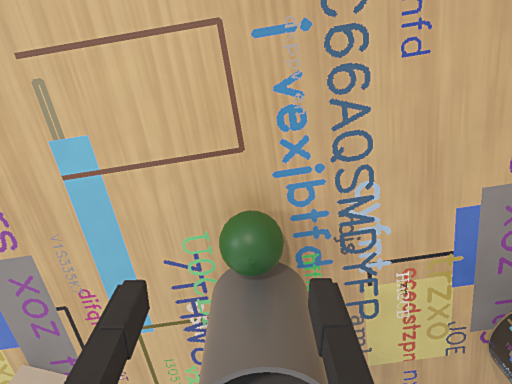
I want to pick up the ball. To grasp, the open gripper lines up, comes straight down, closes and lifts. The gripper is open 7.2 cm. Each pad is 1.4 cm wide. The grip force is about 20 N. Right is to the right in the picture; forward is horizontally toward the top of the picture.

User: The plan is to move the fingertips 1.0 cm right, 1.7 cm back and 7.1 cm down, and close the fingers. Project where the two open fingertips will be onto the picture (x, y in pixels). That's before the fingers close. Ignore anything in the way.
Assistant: (195, 246) and (306, 245)

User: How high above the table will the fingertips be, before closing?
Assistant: 2.5 cm

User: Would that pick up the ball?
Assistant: Yes

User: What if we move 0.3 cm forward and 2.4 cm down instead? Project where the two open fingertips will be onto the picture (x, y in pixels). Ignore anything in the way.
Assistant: (159, 260) and (301, 258)

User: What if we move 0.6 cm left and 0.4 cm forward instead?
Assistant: (132, 287) and (294, 286)
